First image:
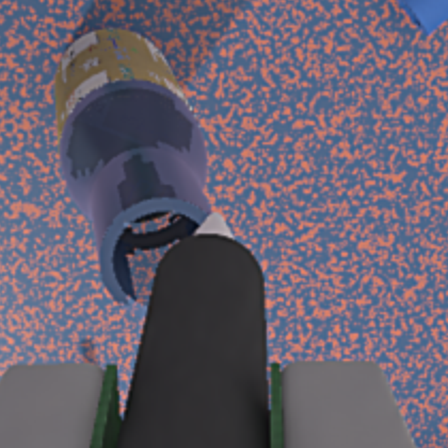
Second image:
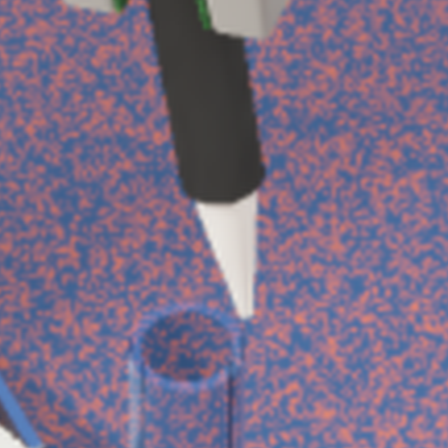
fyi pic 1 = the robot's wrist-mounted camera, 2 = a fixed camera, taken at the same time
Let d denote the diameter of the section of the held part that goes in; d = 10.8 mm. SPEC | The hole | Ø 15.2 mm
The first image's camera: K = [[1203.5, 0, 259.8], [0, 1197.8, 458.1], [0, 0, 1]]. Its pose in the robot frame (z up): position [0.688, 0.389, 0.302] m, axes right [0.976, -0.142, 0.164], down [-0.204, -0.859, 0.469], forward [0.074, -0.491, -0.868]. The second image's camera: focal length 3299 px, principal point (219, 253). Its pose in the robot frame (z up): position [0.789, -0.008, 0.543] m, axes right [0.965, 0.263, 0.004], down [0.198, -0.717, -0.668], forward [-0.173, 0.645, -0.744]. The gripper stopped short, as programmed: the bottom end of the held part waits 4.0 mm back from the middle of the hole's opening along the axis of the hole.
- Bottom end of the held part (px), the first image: (215, 219)
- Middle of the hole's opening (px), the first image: (163, 260)
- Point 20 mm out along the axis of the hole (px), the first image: (177, 309)
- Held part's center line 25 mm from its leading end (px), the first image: (210, 273)
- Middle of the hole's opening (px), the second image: (187, 346)
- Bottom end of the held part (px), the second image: (246, 313)
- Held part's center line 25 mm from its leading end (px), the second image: (226, 201)
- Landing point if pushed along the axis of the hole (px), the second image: (245, 329)
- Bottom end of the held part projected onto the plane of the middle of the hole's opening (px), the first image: (211, 211)
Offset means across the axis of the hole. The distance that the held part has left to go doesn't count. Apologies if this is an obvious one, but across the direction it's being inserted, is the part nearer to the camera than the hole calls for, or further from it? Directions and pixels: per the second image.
further
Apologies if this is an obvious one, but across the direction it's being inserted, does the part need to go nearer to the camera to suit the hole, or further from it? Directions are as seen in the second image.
nearer
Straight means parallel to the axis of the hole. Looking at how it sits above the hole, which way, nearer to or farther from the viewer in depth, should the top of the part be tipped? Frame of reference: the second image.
Toward the viewer
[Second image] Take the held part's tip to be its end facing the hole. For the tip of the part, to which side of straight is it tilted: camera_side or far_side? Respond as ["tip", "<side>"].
["tip", "camera_side"]
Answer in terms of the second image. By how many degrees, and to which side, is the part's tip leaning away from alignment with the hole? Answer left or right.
8 degrees, right
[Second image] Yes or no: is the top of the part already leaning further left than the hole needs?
yes
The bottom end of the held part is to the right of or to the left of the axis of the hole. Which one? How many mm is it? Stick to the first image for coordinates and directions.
9.2 mm right
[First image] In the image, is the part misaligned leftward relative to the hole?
No
